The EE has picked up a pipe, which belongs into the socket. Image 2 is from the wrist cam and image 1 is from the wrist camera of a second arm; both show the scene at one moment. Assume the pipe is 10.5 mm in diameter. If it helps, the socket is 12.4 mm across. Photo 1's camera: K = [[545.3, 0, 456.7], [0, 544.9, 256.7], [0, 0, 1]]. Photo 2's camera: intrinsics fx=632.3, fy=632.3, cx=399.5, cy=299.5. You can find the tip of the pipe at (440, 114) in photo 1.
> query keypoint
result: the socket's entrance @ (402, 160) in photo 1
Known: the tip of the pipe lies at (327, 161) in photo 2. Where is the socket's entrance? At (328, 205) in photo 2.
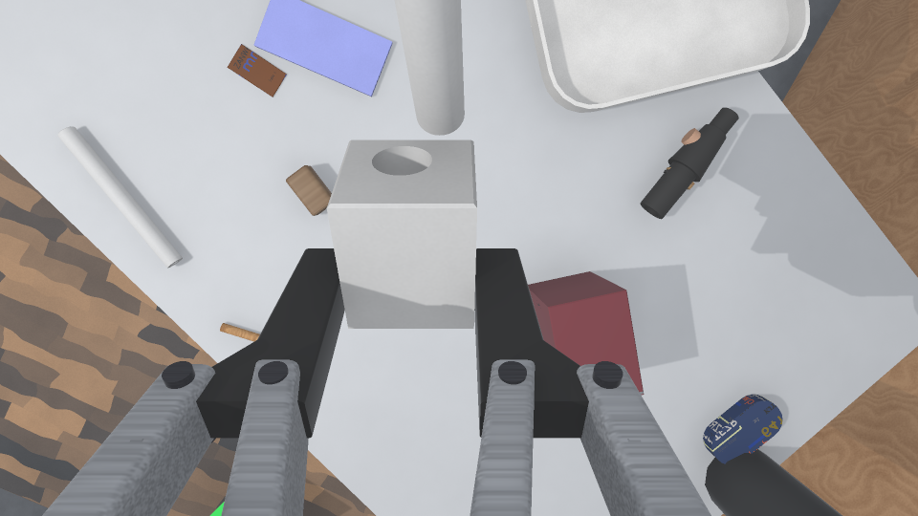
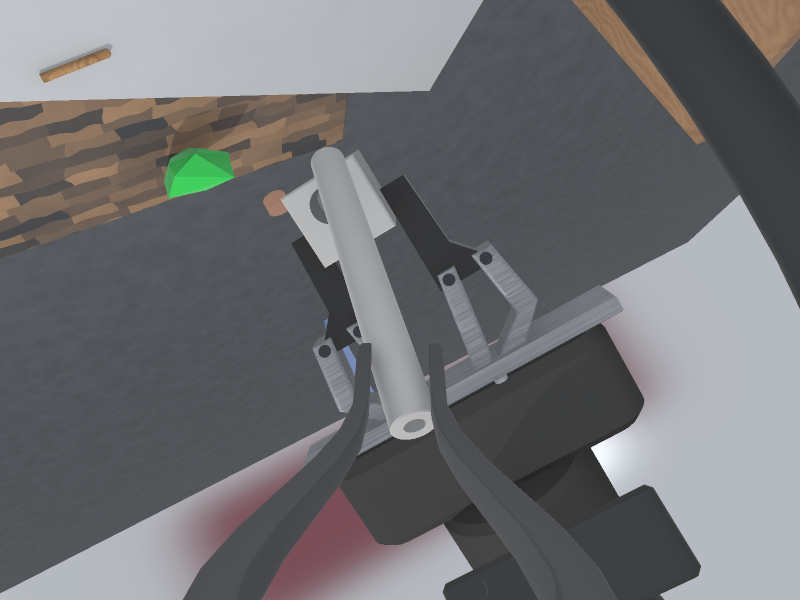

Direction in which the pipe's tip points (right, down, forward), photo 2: [-0.26, -0.70, 0.67]
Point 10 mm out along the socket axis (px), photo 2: (325, 209)
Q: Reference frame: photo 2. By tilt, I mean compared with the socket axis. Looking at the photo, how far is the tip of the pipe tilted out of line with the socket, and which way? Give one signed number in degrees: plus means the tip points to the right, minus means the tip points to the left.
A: -15°
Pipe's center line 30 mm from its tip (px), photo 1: (429, 13)
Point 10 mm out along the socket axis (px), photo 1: (398, 114)
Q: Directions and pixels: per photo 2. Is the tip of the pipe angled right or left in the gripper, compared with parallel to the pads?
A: Left
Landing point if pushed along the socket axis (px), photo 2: (329, 160)
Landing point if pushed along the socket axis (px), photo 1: (440, 134)
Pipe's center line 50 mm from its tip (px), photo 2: (363, 269)
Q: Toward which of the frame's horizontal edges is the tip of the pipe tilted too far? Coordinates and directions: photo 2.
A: Toward the top edge
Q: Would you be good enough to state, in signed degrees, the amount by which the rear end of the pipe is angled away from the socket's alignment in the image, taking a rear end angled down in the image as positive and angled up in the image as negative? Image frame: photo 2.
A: +29°
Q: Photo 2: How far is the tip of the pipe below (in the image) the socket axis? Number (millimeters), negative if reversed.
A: -13.9
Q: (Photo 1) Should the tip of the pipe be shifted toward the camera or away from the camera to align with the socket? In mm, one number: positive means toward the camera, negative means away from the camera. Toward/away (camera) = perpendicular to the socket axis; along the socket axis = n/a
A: 11.1
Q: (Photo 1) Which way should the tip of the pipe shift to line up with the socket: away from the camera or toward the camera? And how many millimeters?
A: Toward, 11.1 mm
